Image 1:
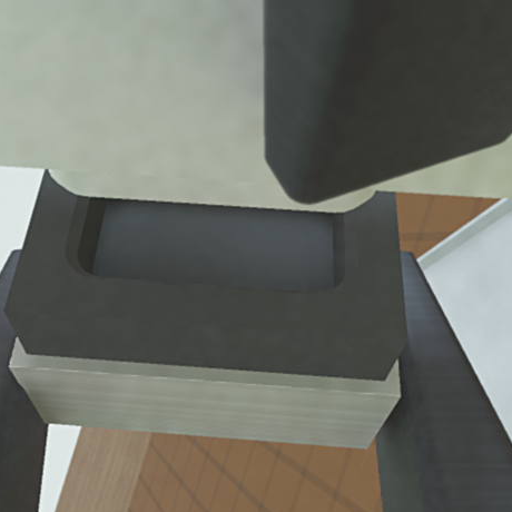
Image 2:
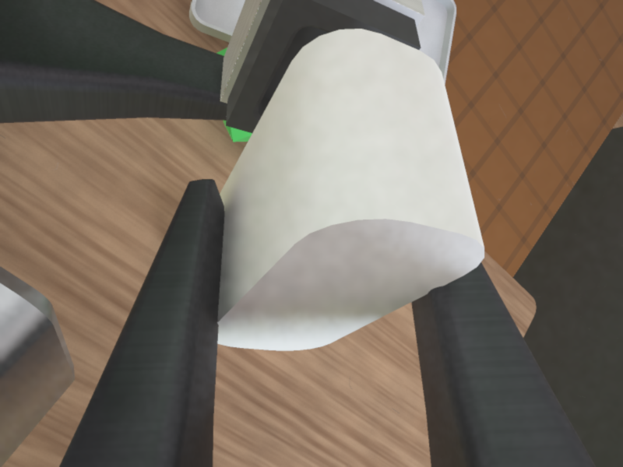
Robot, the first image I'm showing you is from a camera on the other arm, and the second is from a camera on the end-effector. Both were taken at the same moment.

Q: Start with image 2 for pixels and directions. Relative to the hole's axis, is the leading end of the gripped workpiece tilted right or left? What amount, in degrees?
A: 0.0°

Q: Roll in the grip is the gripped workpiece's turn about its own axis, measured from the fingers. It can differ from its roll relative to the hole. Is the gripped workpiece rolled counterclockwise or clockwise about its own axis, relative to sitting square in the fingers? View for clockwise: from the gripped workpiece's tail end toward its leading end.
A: clockwise

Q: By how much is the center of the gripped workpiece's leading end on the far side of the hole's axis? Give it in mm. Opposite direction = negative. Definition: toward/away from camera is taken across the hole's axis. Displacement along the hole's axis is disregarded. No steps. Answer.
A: 0

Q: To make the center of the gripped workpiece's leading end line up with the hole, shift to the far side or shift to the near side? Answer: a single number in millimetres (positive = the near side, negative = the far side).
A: 0
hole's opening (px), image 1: (215, 206)
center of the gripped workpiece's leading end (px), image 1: (217, 130)
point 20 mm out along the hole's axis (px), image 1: (218, 23)
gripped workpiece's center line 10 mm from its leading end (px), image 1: (219, 20)
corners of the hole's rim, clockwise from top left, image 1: (101, 135), (343, 150), (348, 288), (70, 268)
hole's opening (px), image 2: (314, 90)
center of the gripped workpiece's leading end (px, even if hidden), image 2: (310, 128)
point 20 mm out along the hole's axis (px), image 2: (318, 165)
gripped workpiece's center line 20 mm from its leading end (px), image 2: (313, 214)
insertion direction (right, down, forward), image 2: [-0.03, -0.88, 0.47]
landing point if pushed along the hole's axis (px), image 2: (308, 89)
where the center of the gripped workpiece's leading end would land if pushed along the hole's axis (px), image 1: (215, 216)

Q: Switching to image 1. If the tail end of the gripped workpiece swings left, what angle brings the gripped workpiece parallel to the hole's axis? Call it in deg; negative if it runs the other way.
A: 0.0

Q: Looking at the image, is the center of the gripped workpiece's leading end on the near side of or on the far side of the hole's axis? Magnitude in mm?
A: 1 mm to the near side

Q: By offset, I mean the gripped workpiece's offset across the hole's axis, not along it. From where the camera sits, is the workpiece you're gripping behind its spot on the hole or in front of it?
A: In front
